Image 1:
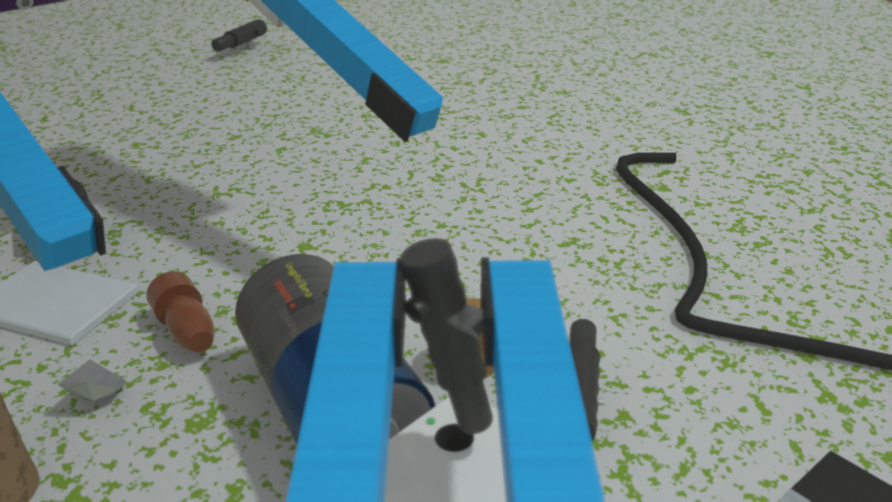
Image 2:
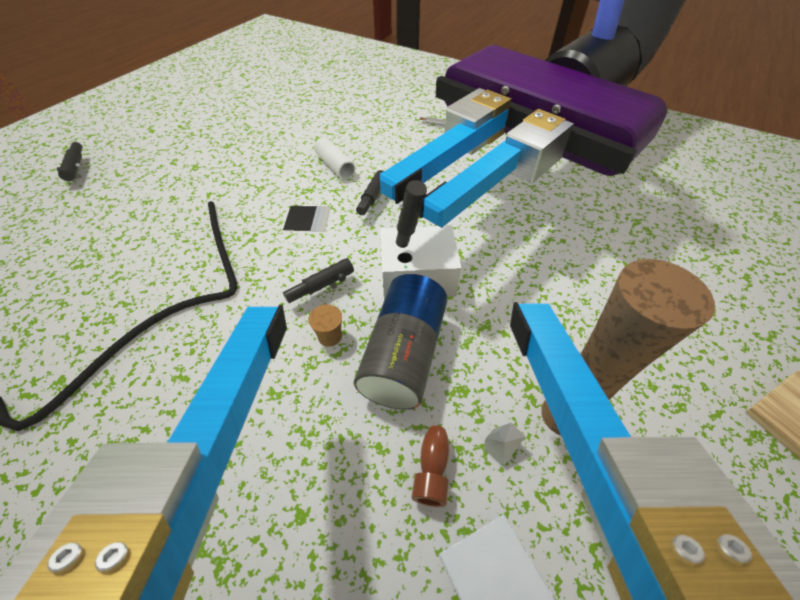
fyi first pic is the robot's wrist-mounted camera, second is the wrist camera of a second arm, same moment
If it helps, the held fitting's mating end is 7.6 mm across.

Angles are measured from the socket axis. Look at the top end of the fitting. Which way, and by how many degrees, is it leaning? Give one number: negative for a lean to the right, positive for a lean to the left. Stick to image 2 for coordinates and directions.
-9°
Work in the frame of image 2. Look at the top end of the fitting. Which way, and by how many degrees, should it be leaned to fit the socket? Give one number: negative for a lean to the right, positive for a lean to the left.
+9°
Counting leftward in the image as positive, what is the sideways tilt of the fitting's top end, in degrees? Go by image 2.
-9°
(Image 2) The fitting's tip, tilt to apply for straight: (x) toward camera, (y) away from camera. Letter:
x
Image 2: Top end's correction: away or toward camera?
away
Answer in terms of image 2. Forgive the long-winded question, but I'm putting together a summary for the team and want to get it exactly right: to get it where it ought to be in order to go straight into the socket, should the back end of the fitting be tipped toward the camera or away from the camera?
Away
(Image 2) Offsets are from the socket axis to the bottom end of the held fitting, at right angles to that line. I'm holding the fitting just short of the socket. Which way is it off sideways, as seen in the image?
Left.
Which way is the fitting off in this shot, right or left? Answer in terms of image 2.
It's off to the left.
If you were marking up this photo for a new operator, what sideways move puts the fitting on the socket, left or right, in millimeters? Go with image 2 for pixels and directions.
Right, 1.6 mm
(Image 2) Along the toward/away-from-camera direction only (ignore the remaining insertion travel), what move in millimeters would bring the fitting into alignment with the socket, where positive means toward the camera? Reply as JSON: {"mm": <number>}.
{"mm": 4.9}
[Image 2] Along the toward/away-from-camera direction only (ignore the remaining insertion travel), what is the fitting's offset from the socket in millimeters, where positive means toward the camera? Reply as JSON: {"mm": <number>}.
{"mm": -4.9}
